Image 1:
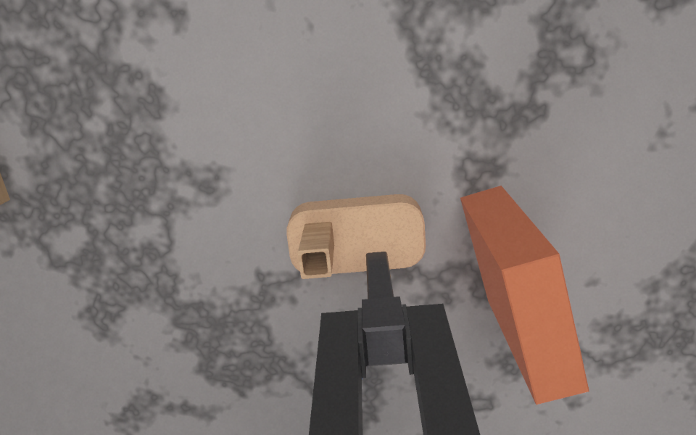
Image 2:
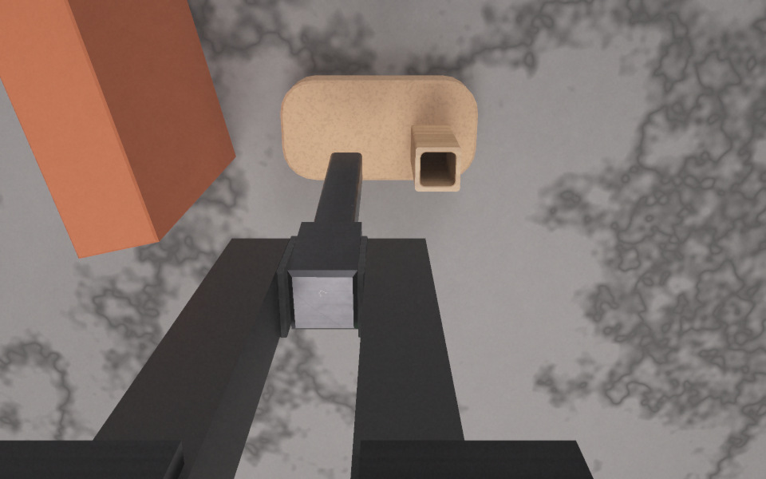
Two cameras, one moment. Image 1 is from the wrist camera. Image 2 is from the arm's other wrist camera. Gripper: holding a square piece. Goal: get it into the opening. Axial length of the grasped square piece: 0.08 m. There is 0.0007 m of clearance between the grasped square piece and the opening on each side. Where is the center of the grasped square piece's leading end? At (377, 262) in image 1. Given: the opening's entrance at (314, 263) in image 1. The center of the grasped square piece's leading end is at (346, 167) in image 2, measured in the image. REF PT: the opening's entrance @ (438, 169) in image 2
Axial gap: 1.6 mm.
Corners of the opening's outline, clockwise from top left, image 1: (301, 253), (325, 251), (328, 273), (304, 275)
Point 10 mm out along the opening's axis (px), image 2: (440, 178)
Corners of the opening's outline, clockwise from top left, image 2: (420, 152), (456, 152), (454, 186), (419, 186)

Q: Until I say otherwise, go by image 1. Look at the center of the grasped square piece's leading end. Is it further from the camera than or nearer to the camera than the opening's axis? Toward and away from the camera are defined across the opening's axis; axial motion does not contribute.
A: Nearer
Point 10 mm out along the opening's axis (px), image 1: (313, 273)
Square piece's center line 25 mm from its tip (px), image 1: (379, 282)
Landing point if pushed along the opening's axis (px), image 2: (346, 166)

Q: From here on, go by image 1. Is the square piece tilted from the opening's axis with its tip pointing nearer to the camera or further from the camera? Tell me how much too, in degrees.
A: 4 degrees further

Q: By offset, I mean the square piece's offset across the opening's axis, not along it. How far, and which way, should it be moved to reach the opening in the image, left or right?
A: 29 mm left
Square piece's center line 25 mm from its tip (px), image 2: (341, 197)
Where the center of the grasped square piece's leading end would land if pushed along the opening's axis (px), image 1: (377, 260)
